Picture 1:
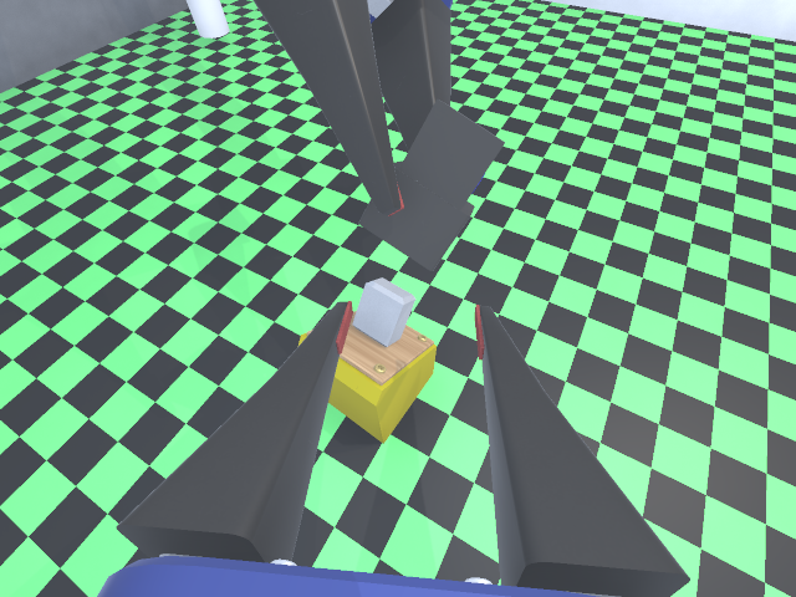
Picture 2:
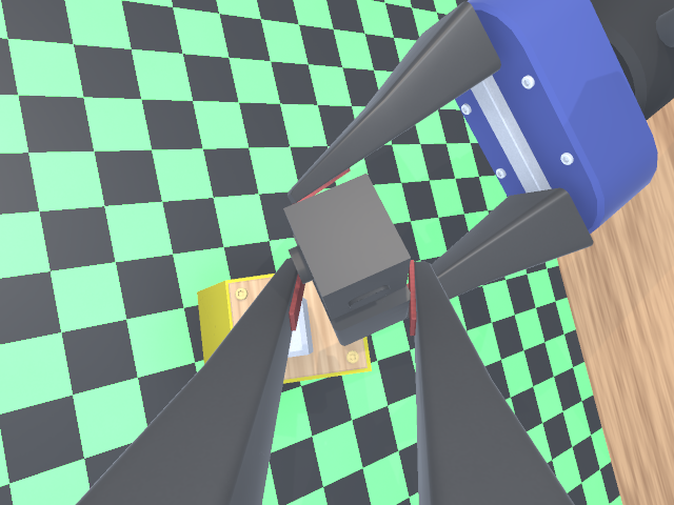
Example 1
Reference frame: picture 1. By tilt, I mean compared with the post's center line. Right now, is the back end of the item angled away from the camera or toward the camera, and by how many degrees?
Toward the camera, 4 degrees
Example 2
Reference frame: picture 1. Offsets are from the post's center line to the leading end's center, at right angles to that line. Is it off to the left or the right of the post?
left
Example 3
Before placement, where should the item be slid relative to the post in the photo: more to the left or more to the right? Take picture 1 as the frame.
It should be slid more to the right.
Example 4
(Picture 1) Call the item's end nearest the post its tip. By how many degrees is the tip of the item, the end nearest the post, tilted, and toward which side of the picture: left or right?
11° to the left
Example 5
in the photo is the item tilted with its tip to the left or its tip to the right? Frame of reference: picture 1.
left
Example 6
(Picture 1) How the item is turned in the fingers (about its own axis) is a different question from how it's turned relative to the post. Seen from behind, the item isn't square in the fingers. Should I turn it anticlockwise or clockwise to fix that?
clockwise
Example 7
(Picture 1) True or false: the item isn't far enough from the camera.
True
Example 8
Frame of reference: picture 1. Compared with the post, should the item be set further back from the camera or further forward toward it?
Further back
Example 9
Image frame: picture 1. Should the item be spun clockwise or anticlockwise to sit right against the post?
clockwise
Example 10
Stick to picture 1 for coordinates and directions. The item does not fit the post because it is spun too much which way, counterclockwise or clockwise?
counterclockwise
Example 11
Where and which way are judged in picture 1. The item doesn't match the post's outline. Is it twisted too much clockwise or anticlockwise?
anticlockwise
